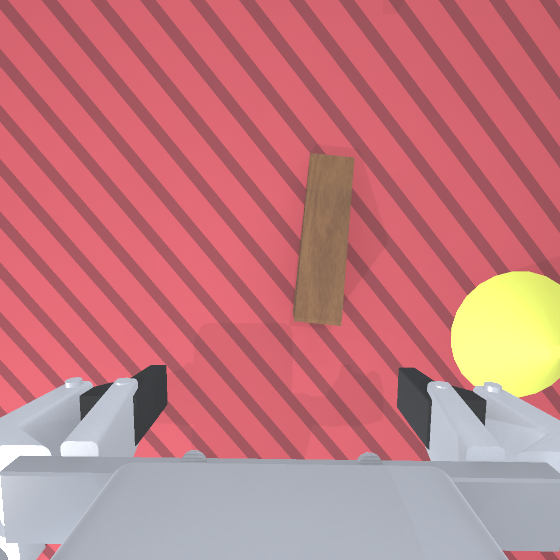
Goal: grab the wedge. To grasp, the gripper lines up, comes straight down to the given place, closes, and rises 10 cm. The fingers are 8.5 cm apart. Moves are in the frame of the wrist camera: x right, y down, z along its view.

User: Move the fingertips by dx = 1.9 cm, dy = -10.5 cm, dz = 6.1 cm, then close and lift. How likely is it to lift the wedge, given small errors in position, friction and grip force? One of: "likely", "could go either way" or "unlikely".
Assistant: unlikely
